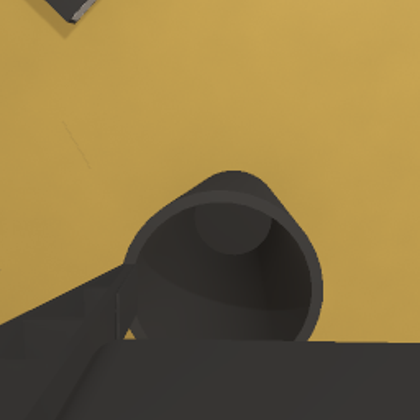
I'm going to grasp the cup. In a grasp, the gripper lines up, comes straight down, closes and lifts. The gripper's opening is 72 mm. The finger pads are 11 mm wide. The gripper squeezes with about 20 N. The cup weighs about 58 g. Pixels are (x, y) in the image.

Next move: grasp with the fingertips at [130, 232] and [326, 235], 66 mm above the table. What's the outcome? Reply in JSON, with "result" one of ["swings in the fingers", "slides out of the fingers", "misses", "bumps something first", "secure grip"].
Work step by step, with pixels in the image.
Way in: clear.
The fingers overlap it by 47 mm from their tips.
Width at the pads: 58 mm
Once gripped, the pads press on it head-on.
Weight: about 58 g
Center of mass: [228, 244], 7 mm horizontally from the middle of where it's gripped
The pads can hold that.
Answer: {"result": "secure grip"}
